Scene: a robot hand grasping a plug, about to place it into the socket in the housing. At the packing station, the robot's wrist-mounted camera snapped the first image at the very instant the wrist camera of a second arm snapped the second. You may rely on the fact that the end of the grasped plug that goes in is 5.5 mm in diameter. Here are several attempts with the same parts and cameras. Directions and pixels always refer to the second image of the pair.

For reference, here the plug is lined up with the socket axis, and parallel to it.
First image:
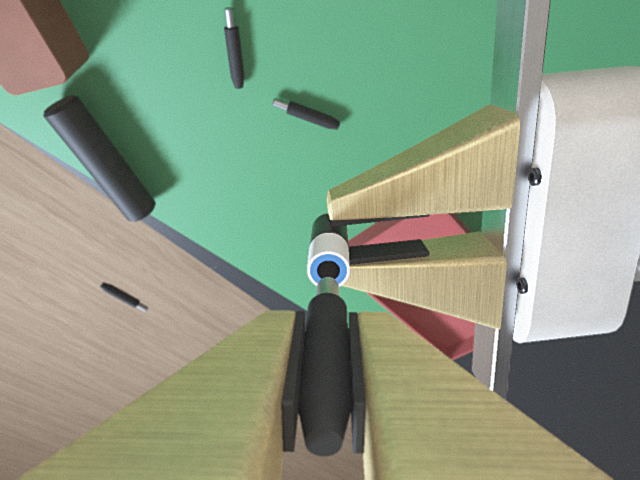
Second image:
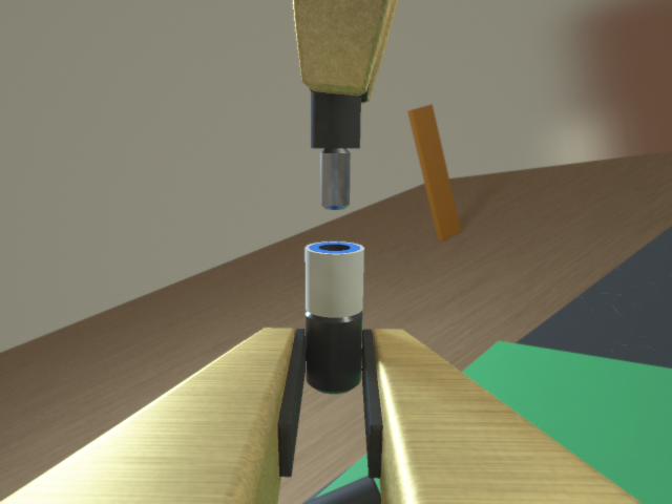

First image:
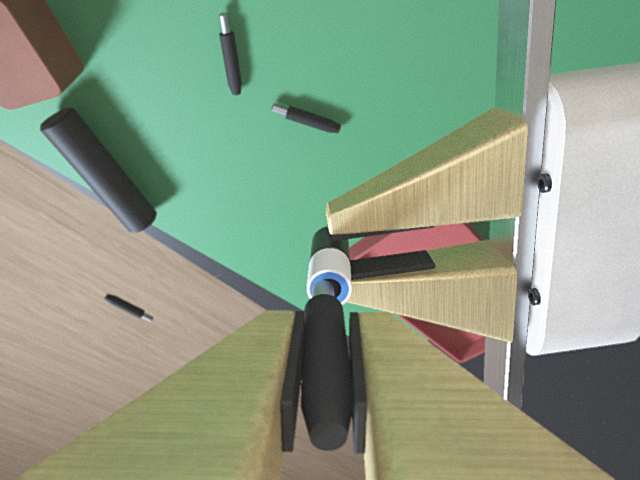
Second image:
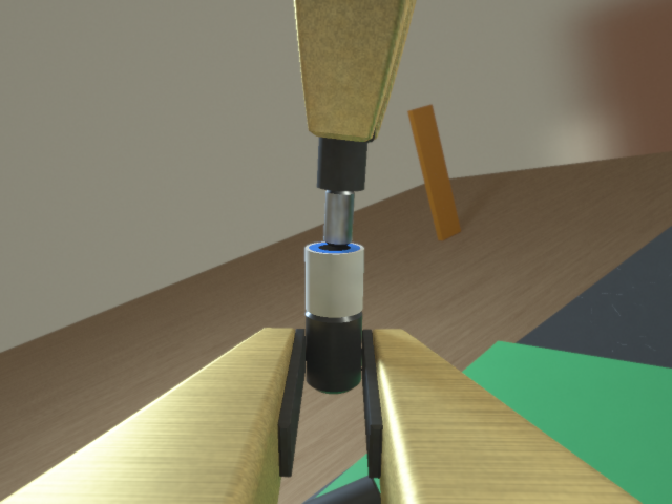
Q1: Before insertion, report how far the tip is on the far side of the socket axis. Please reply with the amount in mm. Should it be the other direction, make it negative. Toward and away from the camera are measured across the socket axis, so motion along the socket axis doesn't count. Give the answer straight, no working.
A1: +1.5
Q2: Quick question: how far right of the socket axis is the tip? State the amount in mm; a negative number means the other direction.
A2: +0.5
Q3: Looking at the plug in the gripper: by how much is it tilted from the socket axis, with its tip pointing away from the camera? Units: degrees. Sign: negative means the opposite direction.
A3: +2.8
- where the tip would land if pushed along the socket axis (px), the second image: (337, 246)
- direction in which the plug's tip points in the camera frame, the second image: [-0.05, 0.96, 0.27]

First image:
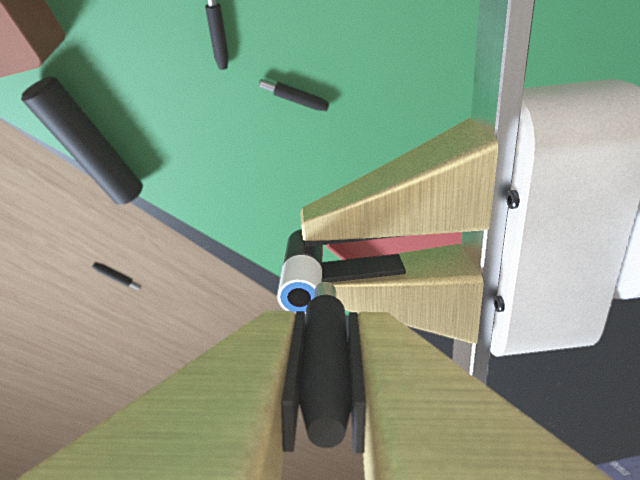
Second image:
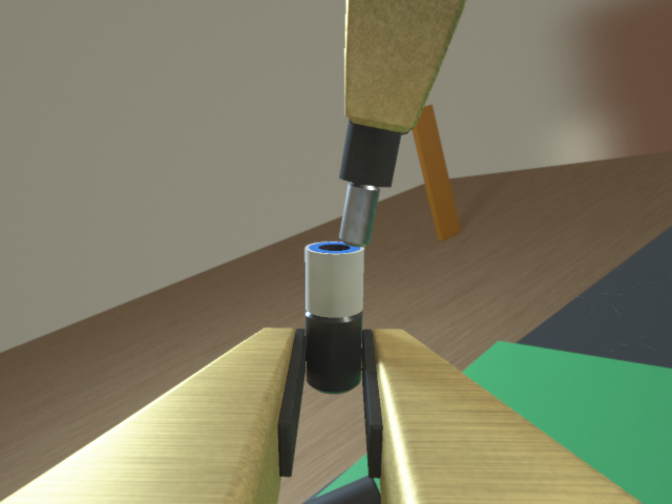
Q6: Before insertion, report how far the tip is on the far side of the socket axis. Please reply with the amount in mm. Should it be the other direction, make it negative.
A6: -7.1
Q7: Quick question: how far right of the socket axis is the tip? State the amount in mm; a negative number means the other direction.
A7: +3.5
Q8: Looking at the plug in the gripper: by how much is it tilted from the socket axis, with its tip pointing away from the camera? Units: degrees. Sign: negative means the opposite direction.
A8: +2.0
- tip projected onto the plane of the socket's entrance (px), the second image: (353, 256)
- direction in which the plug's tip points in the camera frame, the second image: [-0.16, 0.95, 0.26]

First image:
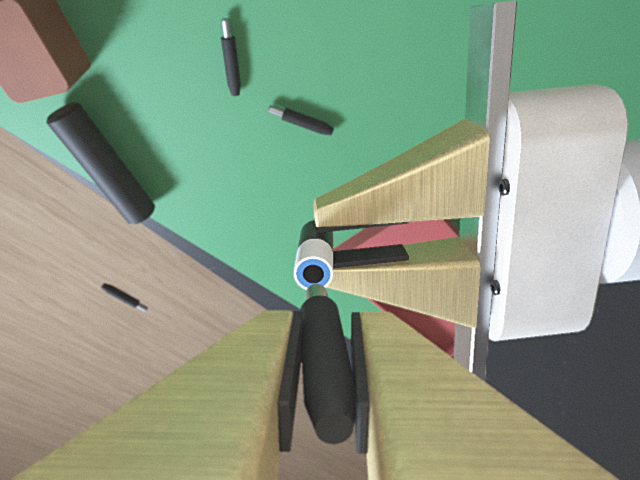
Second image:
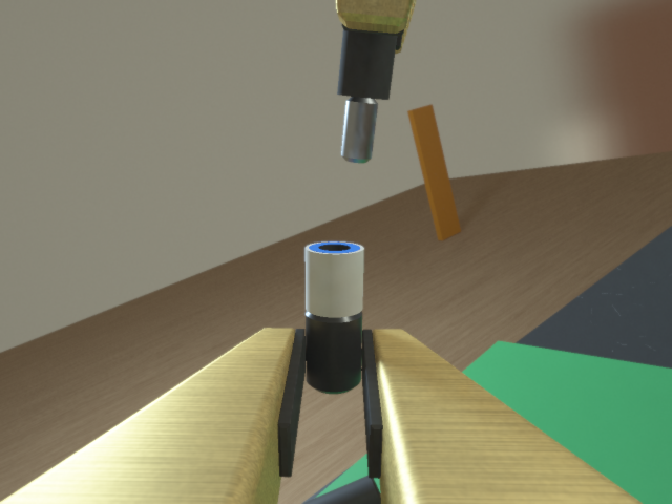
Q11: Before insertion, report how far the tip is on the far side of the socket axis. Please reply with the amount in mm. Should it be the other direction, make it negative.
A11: -1.8
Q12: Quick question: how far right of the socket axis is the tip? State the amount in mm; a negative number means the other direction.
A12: +3.7
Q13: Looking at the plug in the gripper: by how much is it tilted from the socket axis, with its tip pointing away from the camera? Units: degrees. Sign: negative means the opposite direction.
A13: +5.9
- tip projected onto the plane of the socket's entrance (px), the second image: (354, 249)
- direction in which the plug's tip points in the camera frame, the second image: [-0.10, 0.94, 0.32]
